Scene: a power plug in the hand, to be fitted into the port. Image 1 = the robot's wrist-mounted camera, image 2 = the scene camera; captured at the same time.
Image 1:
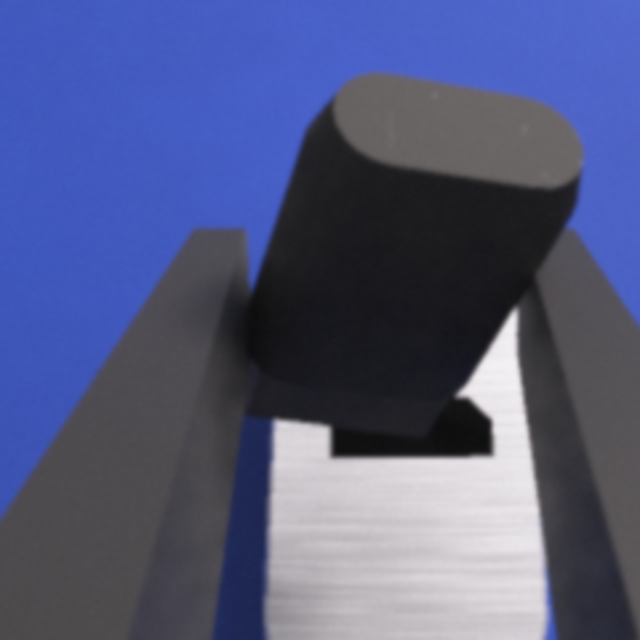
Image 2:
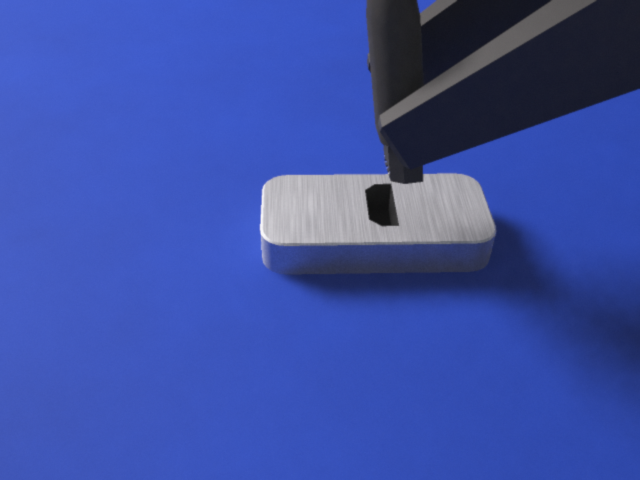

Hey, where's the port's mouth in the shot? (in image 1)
(411, 427)
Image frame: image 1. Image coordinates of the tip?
(335, 396)
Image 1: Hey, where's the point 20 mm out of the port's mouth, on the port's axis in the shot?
(414, 372)
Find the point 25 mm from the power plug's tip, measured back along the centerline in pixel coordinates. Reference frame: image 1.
(385, 291)
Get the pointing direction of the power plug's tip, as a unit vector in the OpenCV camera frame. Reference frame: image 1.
[-0.26, 0.72, 0.64]
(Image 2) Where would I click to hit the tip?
(402, 170)
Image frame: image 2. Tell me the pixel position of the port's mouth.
(381, 204)
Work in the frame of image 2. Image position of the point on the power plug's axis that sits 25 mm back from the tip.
(397, 92)
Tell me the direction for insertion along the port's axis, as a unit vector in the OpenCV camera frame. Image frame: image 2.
[-0.01, 0.75, 0.66]
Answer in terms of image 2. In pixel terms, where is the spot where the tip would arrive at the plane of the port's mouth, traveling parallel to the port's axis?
(396, 223)
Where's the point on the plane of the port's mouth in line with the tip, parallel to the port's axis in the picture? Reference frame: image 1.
(340, 453)
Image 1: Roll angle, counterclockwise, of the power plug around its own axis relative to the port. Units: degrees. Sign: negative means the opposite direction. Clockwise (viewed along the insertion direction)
0
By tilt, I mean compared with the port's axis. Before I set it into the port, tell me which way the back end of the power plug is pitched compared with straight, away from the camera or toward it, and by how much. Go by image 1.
Away from the camera by 7°
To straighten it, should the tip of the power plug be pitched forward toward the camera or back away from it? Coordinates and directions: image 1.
The tip should be pitched back away from the camera.
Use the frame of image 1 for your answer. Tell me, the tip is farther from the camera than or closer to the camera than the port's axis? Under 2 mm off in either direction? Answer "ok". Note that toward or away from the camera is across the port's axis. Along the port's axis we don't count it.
Closer
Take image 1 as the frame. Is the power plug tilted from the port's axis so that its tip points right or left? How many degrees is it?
15° left
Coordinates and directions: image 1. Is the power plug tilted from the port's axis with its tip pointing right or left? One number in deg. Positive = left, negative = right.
+15
